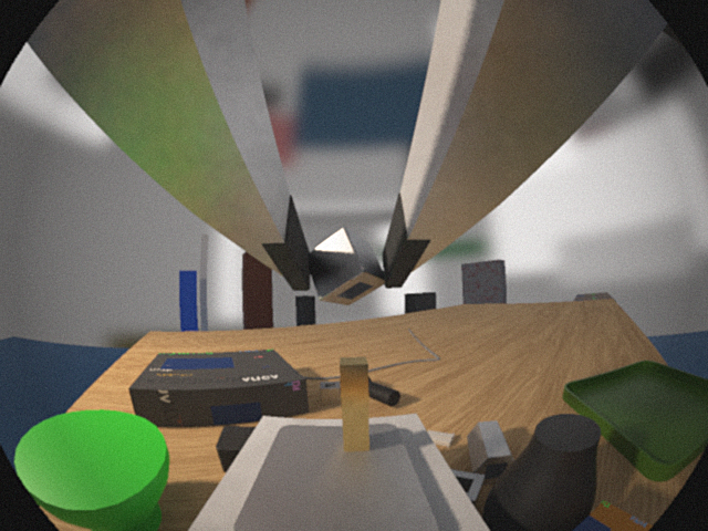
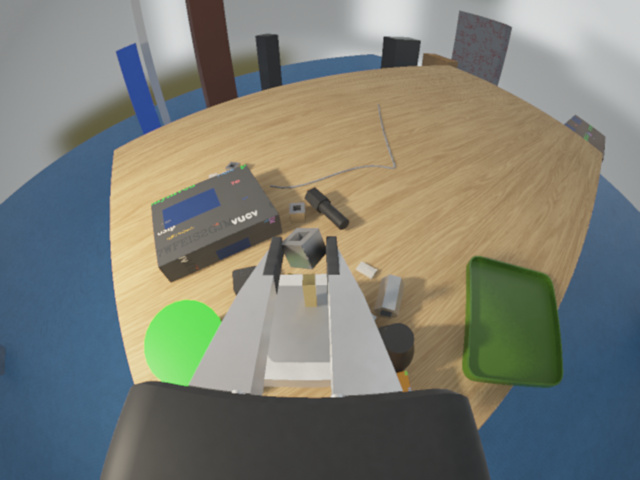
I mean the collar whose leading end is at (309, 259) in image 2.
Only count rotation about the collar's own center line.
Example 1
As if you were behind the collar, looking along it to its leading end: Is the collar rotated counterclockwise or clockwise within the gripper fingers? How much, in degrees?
clockwise, 34 degrees
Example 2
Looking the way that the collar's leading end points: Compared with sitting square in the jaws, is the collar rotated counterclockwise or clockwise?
clockwise
